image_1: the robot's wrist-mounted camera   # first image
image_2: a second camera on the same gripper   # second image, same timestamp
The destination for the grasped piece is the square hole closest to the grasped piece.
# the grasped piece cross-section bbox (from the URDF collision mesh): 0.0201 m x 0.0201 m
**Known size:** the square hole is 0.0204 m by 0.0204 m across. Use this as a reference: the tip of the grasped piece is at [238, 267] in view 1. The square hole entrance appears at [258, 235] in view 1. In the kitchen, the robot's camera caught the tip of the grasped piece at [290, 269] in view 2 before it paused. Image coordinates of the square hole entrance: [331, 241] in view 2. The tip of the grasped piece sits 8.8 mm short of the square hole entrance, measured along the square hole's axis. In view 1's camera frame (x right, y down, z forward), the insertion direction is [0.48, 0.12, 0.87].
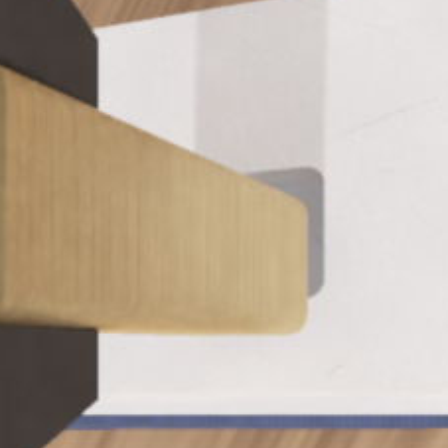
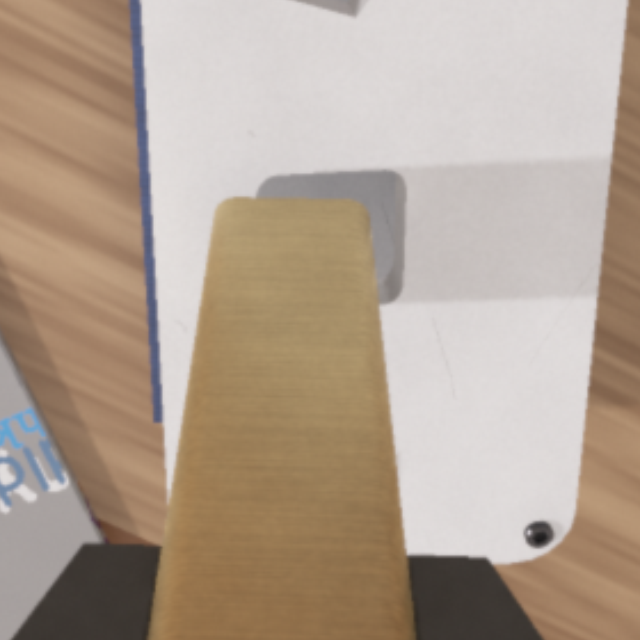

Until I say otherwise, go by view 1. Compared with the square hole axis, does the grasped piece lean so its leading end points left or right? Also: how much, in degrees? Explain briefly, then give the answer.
Leading end at [238, 267]
50 mm back along its center line: [102, 239]
If it were straight, that would be at [103, 186]
The difference has a component of 2.5 px left
At about 8.46 px/mm, that's 2.5 / 8.46 = 0.3 mm
Its rear end leans asin(0.3 / 50) = 0° that way
=> 0°
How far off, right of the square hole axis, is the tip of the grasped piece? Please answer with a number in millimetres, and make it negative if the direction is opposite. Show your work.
Leading end at [238, 267], square hole at [258, 235]
Gap along the axis ≈ 8.8 mm
Pushed straight in, it lands at [255, 277]
Its miss has a component of 3.8 px left
Scale that way ≈ 6.41 px/mm
Offset = 3.8 / 6.41 = 0.6 mm
=> -0.6
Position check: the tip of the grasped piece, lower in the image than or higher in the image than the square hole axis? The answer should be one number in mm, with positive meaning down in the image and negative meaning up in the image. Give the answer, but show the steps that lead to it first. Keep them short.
Leading end at [238, 267], square hole at [258, 235]
Gap along the axis ≈ 8.8 mm
Pushed straight in, it lands at [255, 277]
Its miss has a component of 41.7 px down in the image
Scale that way ≈ 6.36 px/mm
Offset = 41.7 / 6.36 = 6.6 mm
=> 6.6
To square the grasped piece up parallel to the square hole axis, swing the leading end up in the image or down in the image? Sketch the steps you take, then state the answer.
Leading end at [238, 267]
50 mm back along its center line: [102, 239]
If it were straight, that would be at [103, 186]
The difference has a component of 52.1 px down in the image
At about 8.89 px/mm, that's 52.1 / 8.89 = 5.9 mm
Its rear end leans asin(5.9 / 50) = 7° that way, so its leading end points up in the image
=> down
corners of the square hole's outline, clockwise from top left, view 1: [195, 177], [325, 164], [325, 297], [194, 303]
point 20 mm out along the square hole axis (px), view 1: [217, 206]
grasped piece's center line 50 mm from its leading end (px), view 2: [285, 489]
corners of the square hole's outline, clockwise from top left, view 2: [255, 175], [407, 168], [402, 304], [258, 311]
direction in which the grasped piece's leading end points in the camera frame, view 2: [0.06, -0.43, 0.90]
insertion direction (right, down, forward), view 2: [-0.05, -0.43, 0.90]
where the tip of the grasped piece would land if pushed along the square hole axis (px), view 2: [283, 241]
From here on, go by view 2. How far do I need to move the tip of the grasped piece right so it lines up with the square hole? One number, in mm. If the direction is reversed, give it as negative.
6.3
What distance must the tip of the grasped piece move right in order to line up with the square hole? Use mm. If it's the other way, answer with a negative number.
6.3
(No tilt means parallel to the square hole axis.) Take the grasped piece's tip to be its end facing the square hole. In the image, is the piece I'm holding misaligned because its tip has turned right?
Yes
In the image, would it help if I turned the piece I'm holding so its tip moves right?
No
